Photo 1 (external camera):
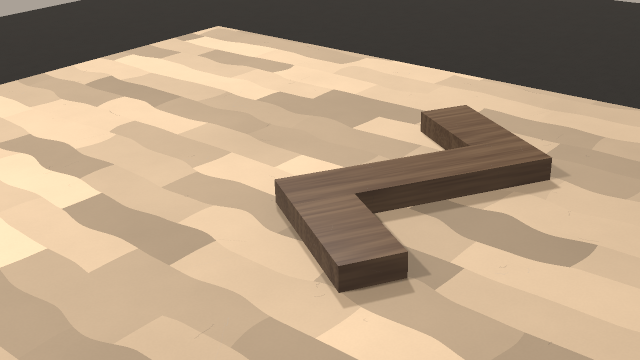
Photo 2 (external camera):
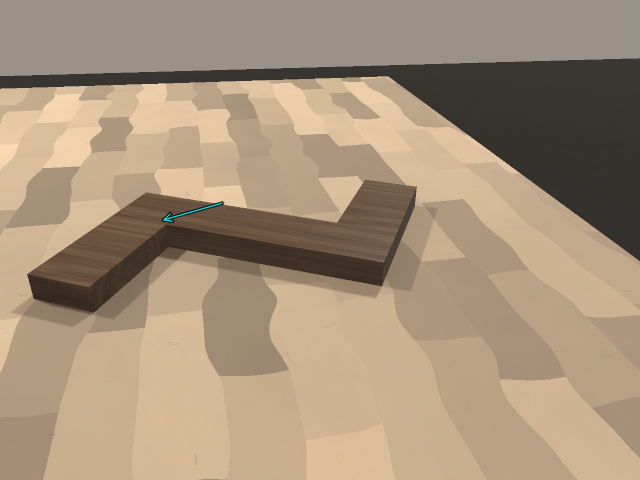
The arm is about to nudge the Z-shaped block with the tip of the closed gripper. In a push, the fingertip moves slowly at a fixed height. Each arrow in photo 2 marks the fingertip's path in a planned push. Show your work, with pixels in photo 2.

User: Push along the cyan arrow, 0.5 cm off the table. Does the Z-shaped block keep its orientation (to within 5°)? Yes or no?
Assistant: Center of mass: (252, 234)
Path: (222, 203) to (163, 219)
Looking along the push, its line passes 4.1 cm right of the center of mass.
Pushing on the right turns it counterclockwise.
Answer: No
